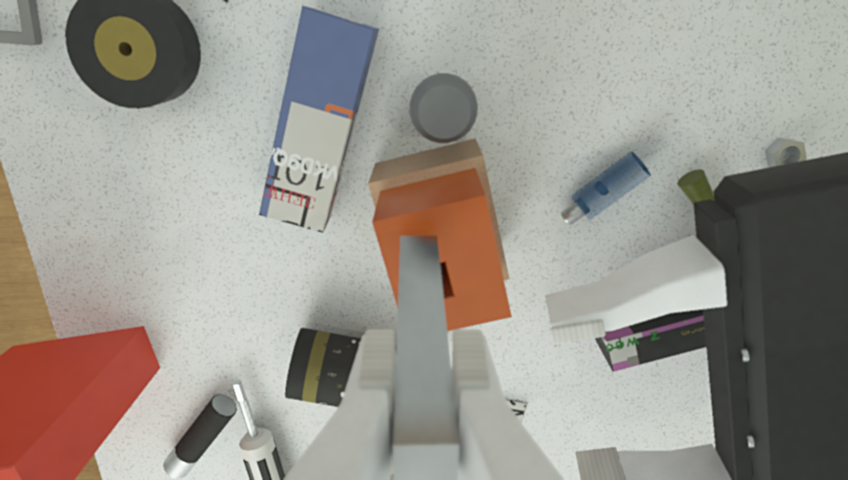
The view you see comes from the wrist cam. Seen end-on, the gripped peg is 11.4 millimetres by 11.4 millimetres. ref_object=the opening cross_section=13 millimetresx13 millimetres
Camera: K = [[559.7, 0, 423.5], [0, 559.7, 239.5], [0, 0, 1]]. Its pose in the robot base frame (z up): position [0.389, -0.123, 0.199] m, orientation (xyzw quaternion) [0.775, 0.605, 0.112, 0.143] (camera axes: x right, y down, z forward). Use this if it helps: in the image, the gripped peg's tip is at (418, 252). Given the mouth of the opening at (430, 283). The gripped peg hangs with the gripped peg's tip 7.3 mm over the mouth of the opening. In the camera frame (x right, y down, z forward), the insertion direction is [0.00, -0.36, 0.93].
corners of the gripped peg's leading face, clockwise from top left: (400, 235), (437, 235), (436, 267), (400, 268)
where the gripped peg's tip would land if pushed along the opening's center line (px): (418, 243)
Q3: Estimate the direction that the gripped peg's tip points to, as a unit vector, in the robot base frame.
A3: [-0.08, 0.00, -1.00]
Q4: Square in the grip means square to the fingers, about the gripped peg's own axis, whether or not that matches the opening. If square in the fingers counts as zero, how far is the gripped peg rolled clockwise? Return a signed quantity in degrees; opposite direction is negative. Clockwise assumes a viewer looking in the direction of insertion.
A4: 0.1
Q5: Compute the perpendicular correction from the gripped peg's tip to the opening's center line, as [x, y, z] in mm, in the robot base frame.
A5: [14.9, 0.4, 0.0]
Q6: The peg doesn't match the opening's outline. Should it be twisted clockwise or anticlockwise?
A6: anticlockwise
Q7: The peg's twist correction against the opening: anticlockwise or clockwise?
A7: The twist correction is anticlockwise.
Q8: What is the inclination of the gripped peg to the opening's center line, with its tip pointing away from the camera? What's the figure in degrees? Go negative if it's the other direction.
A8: -4.5
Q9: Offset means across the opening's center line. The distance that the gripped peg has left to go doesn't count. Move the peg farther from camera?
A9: Yes
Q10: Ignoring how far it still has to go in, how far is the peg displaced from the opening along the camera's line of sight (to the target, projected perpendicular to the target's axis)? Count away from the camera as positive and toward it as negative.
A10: -14.4 mm
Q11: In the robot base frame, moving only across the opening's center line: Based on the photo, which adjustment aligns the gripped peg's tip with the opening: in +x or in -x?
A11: +x
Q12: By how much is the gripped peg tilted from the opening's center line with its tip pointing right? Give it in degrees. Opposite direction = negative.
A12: -1.3
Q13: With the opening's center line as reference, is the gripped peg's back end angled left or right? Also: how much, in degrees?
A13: right, 1.3°
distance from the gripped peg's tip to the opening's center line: 14.9 mm
